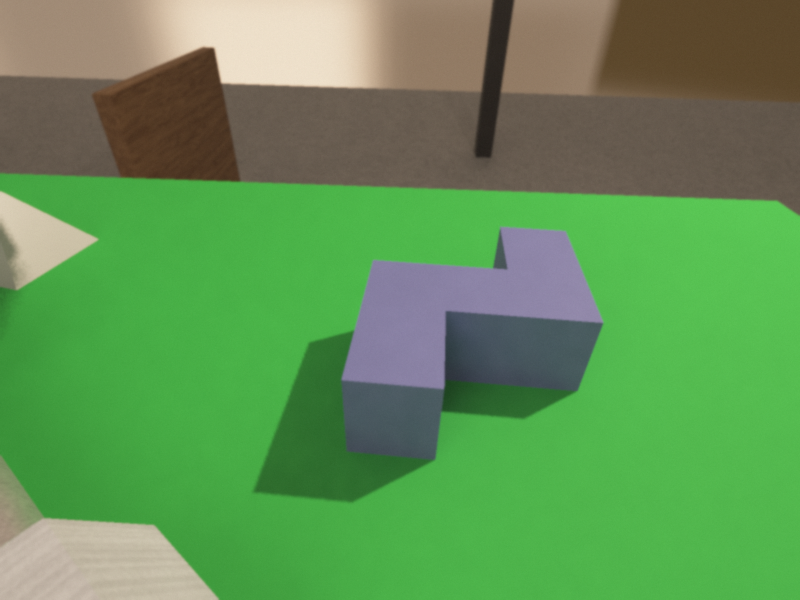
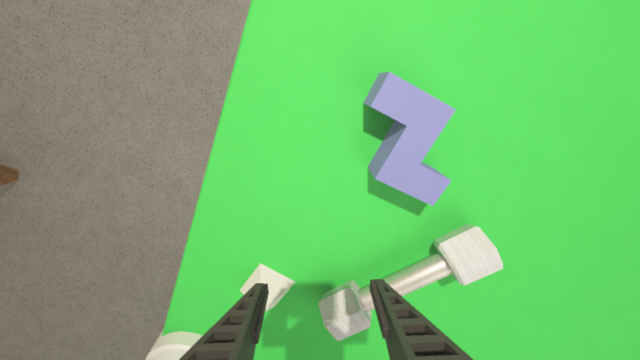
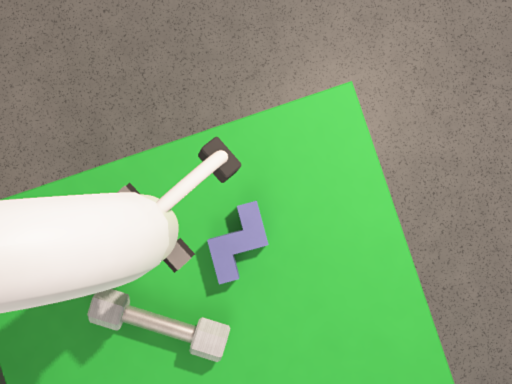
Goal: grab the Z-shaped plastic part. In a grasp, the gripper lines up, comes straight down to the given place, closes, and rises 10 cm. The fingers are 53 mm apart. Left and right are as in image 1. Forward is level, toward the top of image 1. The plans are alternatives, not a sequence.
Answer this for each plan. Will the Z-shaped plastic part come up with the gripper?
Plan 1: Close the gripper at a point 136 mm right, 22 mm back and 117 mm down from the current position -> No
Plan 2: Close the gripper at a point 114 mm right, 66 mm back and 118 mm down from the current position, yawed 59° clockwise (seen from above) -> No
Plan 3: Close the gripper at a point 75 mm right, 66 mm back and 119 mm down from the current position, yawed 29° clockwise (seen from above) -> Yes
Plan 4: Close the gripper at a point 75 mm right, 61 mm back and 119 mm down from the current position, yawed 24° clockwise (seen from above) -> Yes
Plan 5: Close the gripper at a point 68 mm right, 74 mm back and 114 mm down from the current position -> No
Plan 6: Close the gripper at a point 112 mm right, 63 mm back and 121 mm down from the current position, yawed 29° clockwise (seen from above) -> No
